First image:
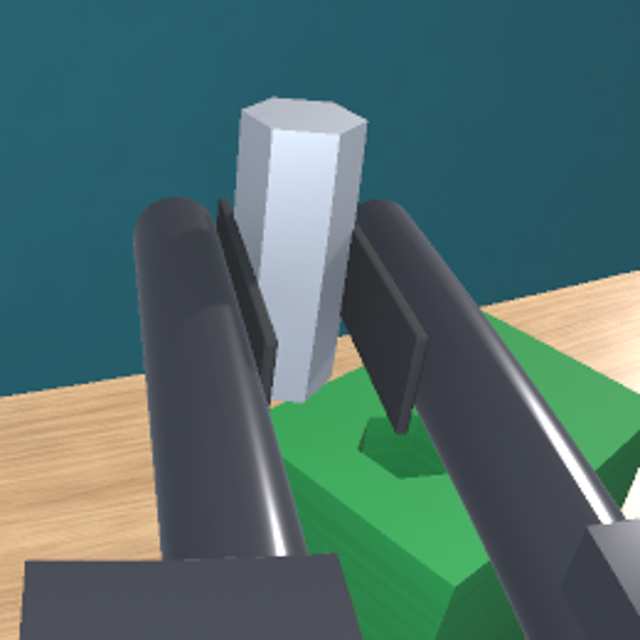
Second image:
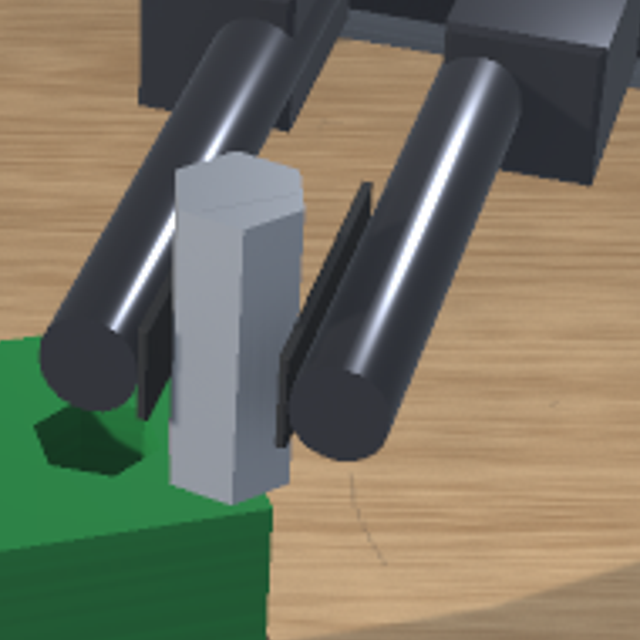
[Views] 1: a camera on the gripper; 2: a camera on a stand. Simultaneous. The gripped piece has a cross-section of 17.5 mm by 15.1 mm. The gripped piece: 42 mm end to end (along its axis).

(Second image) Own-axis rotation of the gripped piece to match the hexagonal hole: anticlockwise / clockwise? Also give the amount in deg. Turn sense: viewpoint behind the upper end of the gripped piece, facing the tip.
13 deg anticlockwise
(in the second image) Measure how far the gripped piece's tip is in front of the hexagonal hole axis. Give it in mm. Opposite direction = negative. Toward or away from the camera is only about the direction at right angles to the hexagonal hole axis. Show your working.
The second image: tip at (228, 463), hexagonal hole at (97, 436)
The first image: tip at (276, 372), hexagonal hole at (409, 444)
Let g be the gap along the axis, d the offset away from the second image's camera, and s the offset to the right in the second image
s ≈ 17.3 mm
In the second image it looks -3.2 mm out along the axis: 0.79 g + 0.61 d - 0.02 s = -3.2
In the first image it looks 6.2 mm out along the axis: 0.8 g - 0.44 d - 0.4 s = 6.2
Solving: g = 8.1 mm, d = -15.1 mm
So: +15.1
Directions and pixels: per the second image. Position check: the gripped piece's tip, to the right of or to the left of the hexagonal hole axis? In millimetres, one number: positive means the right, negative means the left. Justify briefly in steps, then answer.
Tip at (228, 463), hexagonal hole at (97, 436)
Gap along the axis ≈ 7.9 mm
Pushed straight in, it lands at (226, 511)
Its miss has a component of 131.0 px to the right
Scale that way ≈ 7.56 px/mm
Offset = 131.0 / 7.56 = 17.3 mm
So: +17.3
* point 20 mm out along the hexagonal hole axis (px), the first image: (434, 336)
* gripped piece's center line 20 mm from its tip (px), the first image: (290, 258)
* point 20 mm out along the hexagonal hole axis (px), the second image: (98, 314)
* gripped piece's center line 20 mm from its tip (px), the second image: (233, 337)
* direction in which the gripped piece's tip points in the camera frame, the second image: [-0.03, 0.78, 0.63]
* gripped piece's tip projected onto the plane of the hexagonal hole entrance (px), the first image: (271, 412)
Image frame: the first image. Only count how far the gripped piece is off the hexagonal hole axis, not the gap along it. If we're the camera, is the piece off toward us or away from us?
away from us
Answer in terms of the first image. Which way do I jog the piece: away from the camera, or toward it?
toward
